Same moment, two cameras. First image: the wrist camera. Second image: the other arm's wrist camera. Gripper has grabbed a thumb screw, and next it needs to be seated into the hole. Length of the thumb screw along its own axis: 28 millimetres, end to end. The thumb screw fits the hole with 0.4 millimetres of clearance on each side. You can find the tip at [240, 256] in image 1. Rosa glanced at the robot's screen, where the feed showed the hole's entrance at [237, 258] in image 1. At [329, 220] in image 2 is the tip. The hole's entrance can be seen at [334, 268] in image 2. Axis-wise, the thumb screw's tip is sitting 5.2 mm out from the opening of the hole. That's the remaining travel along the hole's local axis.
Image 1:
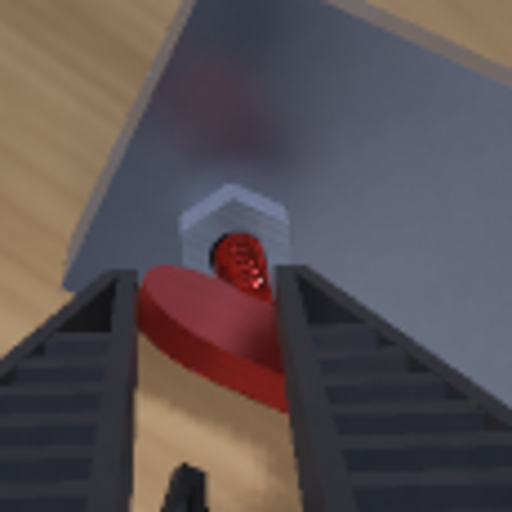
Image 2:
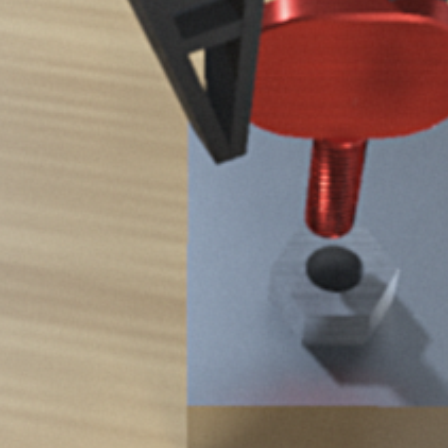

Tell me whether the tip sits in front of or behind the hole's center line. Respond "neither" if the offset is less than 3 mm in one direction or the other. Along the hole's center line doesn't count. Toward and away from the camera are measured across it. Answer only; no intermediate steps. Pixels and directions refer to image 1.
neither

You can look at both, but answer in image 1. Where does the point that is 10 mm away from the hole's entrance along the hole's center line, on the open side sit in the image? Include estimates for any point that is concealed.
[241, 296]

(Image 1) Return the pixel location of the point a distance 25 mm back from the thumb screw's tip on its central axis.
[253, 366]

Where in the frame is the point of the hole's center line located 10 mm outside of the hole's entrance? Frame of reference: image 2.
[344, 205]

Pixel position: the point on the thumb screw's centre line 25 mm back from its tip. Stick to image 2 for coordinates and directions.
[355, 31]

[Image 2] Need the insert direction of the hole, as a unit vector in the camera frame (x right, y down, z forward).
[0.01, 0.57, 0.82]

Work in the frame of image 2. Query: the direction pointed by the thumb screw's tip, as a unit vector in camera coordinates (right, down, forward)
[0.01, 0.57, 0.82]

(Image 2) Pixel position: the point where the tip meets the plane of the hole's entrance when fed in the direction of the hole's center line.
[325, 252]

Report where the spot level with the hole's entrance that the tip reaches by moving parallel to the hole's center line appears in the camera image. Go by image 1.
[238, 237]

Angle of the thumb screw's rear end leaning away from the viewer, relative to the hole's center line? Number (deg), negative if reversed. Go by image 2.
0

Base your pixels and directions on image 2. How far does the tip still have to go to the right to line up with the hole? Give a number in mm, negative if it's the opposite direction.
+1

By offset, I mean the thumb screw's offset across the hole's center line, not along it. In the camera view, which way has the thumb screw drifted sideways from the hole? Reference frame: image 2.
To the left
